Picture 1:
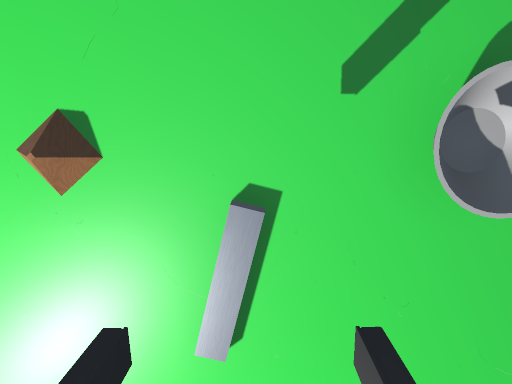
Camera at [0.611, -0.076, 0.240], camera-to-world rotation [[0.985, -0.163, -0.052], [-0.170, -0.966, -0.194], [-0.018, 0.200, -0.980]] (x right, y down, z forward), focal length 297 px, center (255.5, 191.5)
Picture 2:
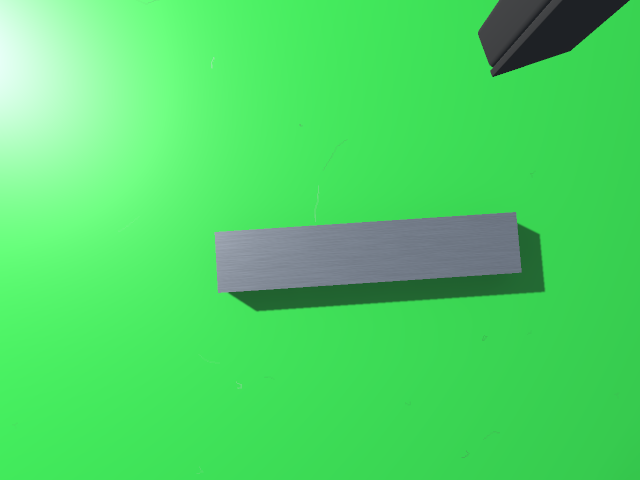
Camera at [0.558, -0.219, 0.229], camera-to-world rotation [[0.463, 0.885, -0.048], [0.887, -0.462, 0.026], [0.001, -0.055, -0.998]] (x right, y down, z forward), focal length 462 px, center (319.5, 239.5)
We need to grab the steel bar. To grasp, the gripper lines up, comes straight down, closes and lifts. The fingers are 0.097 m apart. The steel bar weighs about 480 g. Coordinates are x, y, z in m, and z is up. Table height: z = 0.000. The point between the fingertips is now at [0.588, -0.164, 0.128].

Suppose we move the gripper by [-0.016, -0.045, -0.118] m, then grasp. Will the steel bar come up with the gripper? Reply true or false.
true

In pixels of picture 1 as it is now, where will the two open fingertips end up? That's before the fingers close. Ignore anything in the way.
[185, 296] and [298, 295]
